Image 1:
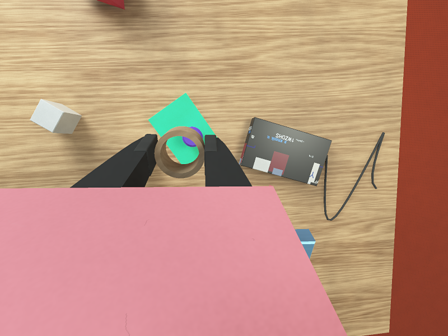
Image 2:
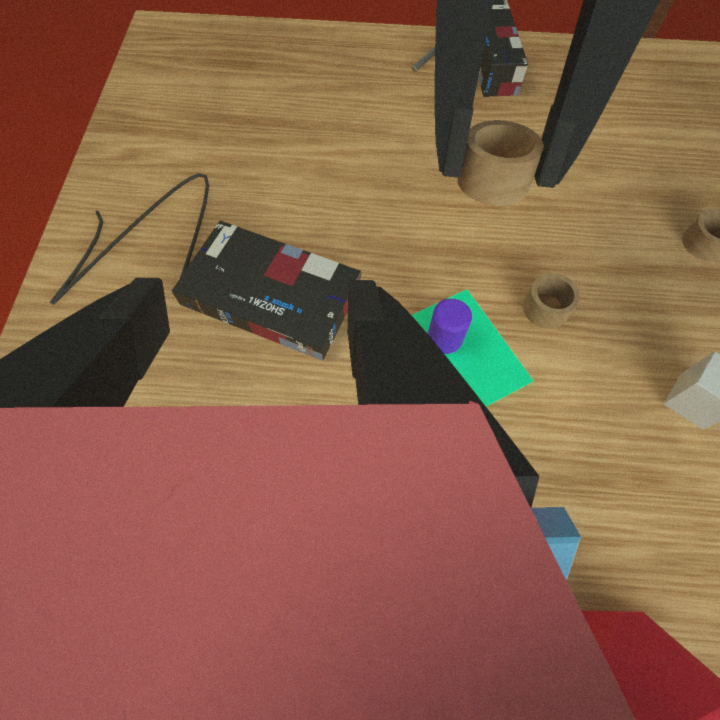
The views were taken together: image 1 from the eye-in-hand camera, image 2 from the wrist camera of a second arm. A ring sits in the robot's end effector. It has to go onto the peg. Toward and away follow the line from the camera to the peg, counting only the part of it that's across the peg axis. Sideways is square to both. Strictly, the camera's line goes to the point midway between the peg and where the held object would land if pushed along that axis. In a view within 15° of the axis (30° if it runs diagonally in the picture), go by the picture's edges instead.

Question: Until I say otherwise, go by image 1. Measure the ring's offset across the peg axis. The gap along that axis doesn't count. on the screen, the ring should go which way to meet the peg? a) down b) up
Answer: b

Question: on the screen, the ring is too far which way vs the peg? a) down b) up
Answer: a

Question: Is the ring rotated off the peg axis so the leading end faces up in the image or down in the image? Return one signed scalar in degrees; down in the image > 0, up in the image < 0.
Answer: -11

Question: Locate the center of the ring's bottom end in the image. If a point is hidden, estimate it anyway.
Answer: (183, 148)

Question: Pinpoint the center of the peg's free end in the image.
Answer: (192, 136)

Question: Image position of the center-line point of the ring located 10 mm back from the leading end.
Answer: (181, 151)

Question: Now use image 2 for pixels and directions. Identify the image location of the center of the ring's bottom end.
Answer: (492, 183)

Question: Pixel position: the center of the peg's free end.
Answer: (453, 313)

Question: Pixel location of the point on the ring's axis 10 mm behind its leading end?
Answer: (499, 160)

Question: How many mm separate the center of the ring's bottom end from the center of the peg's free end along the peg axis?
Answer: 87.6 mm

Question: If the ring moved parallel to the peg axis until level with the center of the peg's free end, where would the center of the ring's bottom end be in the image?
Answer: (454, 299)

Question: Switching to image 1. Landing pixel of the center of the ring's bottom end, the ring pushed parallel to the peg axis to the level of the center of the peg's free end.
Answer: (192, 145)

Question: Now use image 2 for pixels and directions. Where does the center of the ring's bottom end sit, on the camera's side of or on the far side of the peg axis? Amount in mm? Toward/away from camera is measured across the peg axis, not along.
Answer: 8.3 mm to the far side

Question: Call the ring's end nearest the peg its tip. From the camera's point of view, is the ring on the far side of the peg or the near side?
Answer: The far side
